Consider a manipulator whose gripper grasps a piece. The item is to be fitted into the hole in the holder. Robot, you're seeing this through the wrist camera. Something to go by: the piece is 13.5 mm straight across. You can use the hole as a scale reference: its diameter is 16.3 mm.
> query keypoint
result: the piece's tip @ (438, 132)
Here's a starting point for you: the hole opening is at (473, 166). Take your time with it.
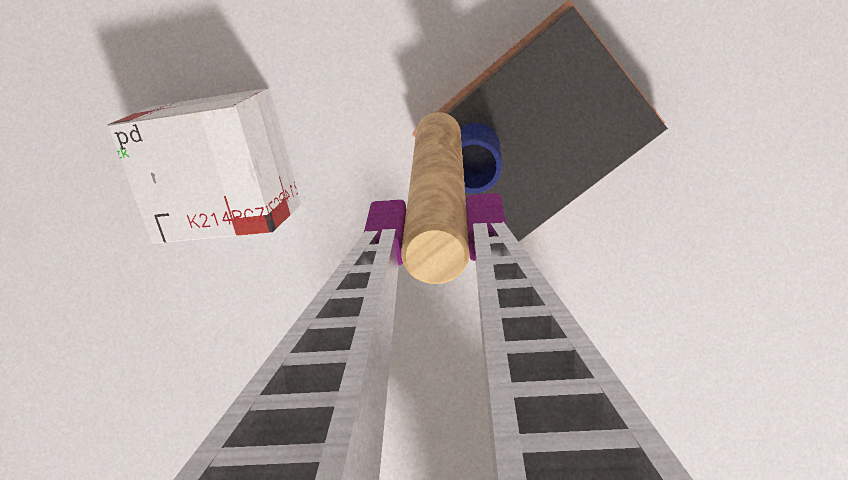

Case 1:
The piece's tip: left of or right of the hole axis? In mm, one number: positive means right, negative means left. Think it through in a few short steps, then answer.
Tip at (438, 132), hole at (473, 166)
Gap along the axis ≈ 34.2 mm
Pushed straight in, it lands at (445, 115)
Its miss has a component of 29.2 px left
Scale that way ≈ 2.81 px/mm
Offset = 29.2 / 2.81 = 10.4 mm
Answer: -10.4

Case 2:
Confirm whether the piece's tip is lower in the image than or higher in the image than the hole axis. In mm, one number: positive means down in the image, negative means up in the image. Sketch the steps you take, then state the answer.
Tip at (438, 132), hole at (473, 166)
Gap along the axis ≈ 34.2 mm
Pushed straight in, it lands at (445, 115)
Its miss has a component of 50.4 px up in the image
Scale that way ≈ 2.78 px/mm
Offset = 50.4 / 2.78 = 18.1 mm
Answer: -18.1

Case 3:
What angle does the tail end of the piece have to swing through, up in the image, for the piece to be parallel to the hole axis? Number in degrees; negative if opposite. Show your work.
Tip at (438, 132)
50 mm back along its center line: (436, 197)
If it were straight, that would be at (422, 170)
The difference has a component of 27.4 px down in the image
At about 4.13 px/mm, that's 27.4 / 4.13 = 6.6 mm
Its tail end leans asin(6.6 / 50) = 8° that way, so its tip points up in the image
Answer: 8

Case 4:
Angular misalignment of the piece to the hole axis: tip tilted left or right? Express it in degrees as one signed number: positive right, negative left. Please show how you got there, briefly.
Tip at (438, 132)
50 mm back along its center line: (436, 197)
If it were straight, that would be at (422, 170)
The difference has a component of 13.8 px right
At about 4.24 px/mm, that's 13.8 / 4.24 = 3.3 mm
Its tail end leans asin(3.3 / 50) = 4° that way, so its tip points left
Answer: -4
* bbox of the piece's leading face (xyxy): [419, 114, 457, 150]
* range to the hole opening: 24.1 cm
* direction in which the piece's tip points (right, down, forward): [0.03, -0.44, 0.90]
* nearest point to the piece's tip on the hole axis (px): (471, 191)
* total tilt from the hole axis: 8°
